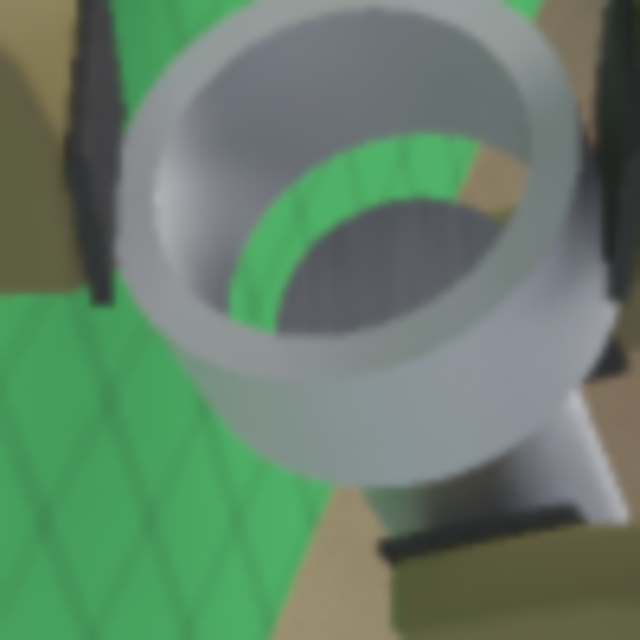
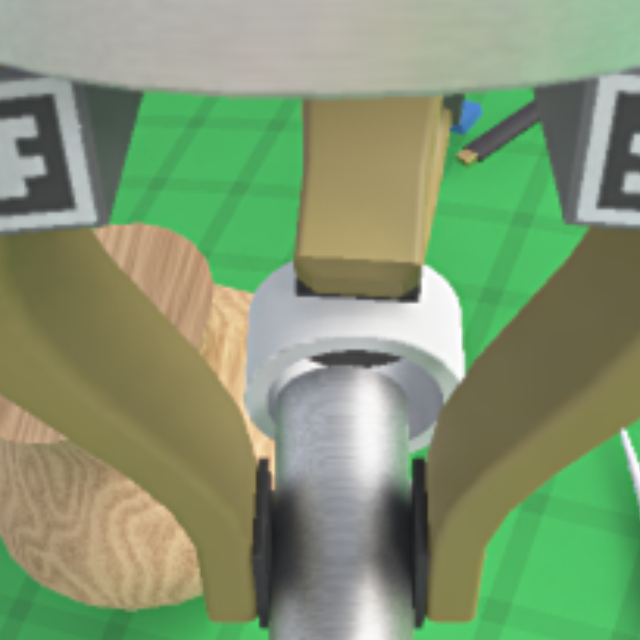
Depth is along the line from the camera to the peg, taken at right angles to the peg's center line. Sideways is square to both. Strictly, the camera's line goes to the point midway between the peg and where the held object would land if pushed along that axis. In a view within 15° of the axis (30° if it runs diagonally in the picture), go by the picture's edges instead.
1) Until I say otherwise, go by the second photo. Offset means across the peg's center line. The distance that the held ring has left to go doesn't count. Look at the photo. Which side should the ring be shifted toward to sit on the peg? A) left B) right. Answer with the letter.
A
